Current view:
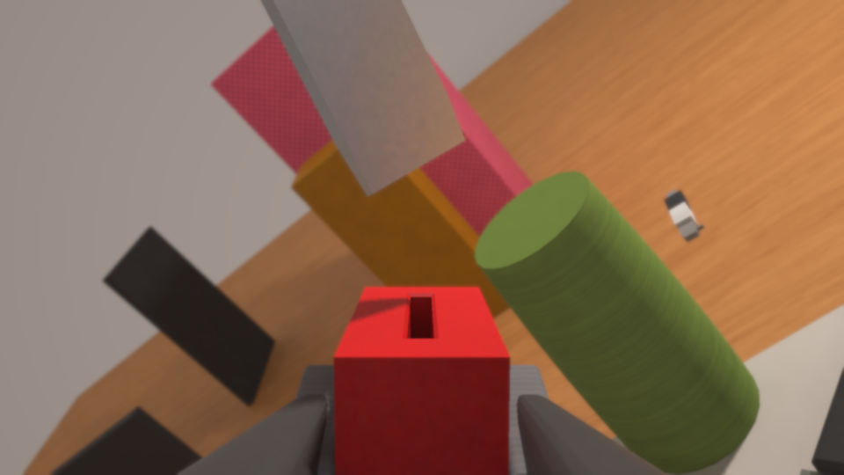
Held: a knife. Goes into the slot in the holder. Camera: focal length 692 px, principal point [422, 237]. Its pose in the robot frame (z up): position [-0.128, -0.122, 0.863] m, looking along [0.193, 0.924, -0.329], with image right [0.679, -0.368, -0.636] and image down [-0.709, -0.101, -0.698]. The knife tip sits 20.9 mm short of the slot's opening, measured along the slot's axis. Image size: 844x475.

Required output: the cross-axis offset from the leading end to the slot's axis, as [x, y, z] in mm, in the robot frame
[-1.8, -6.3, 1.7]

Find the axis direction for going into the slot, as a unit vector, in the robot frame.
[-0.68, 0.00, -0.73]

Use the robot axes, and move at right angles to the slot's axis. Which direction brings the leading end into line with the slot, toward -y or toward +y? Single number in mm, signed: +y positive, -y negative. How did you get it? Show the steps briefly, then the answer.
Move to the right ≈ 0.0 mm, along [0.68, -0.37, -0.64]
Move further from the camera ≈ -6.7 mm, along [0.27, 0.93, -0.25]
y: 0.0 × -0.37 + -6.7 × 0.93 = -6.2 mm
Answer: -6.2

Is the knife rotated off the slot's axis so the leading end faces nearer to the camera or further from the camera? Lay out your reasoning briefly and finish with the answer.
If it were straight, the knife would be seen about 90° from end-on
It's seen about 88° from end-on
Its back end leans 90 - 88 = 2° nearer to the camera, so its leading end points further from the camera
Answer: further

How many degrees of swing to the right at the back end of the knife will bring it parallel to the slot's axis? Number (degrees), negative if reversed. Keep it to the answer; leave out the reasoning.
27

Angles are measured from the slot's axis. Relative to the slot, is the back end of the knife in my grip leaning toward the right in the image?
No

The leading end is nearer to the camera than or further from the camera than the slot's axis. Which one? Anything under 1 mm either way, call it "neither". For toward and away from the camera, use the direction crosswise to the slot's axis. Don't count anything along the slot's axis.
further

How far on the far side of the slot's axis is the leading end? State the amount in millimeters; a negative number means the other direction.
6.7

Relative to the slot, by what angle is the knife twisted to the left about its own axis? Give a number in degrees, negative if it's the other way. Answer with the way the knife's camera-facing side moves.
36

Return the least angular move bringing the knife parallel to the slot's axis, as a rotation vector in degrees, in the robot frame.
[6, 26, -5]

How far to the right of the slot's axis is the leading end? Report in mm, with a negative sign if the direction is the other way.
0.0

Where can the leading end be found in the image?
[421, 165]

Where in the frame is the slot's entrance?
[420, 312]

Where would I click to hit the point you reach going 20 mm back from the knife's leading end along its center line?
[359, 42]

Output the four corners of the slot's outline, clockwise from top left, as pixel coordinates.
[410, 293], [431, 293], [434, 337], [406, 337]

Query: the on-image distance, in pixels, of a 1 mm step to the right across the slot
7.0

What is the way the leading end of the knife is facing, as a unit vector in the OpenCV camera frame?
[0.45, 0.88, 0.13]

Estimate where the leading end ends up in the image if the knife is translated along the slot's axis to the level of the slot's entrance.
[421, 302]

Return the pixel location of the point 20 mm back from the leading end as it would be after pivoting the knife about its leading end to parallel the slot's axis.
[421, 28]
